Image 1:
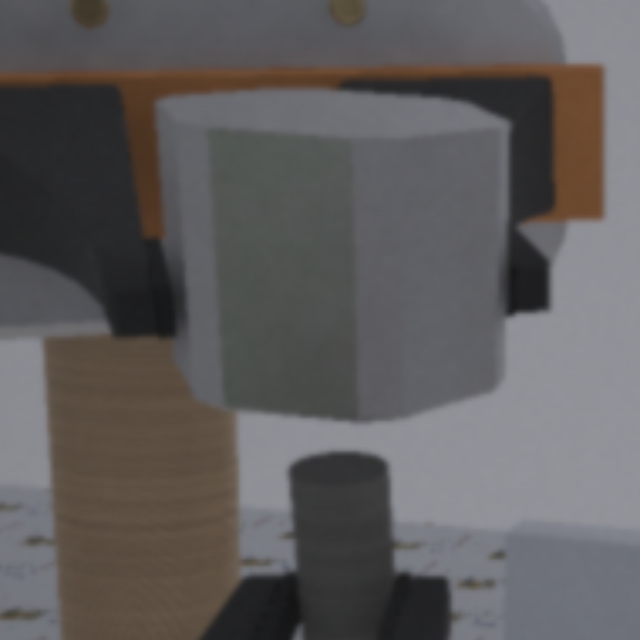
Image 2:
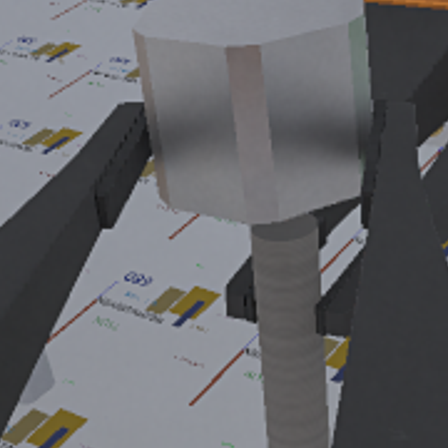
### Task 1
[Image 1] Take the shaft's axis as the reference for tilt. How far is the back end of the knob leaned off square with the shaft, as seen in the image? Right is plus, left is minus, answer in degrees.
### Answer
2.2°
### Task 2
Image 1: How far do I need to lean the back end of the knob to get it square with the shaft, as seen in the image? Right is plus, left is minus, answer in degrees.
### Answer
-2.2°
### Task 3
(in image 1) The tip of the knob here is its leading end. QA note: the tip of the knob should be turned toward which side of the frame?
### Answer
Right
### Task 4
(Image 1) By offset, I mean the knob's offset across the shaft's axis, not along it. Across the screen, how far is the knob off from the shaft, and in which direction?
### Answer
0.6 mm to the right
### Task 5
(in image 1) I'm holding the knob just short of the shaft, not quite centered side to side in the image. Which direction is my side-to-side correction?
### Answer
Leftward.
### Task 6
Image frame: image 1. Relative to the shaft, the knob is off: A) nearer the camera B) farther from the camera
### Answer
B
